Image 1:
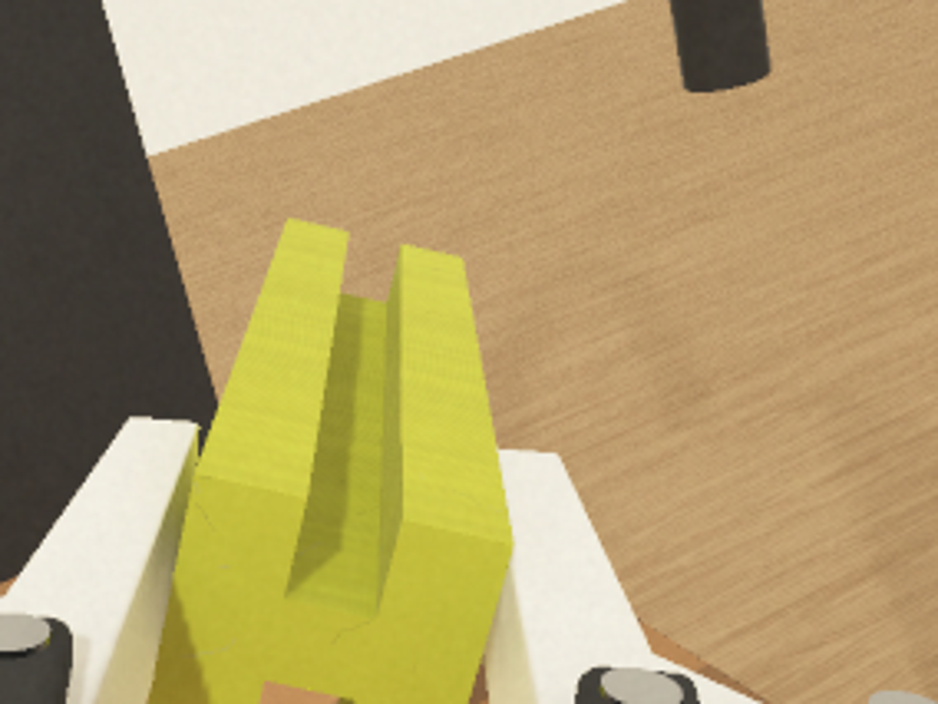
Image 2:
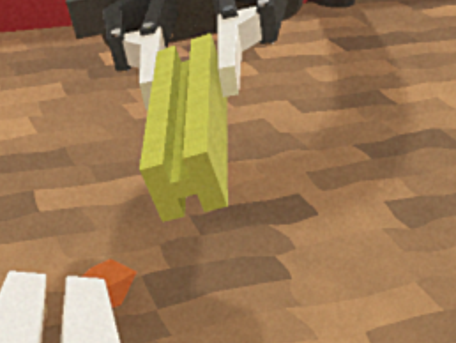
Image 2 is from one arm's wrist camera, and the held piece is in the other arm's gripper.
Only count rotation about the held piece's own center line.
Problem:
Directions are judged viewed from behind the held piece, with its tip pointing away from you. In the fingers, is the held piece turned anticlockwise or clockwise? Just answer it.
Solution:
clockwise
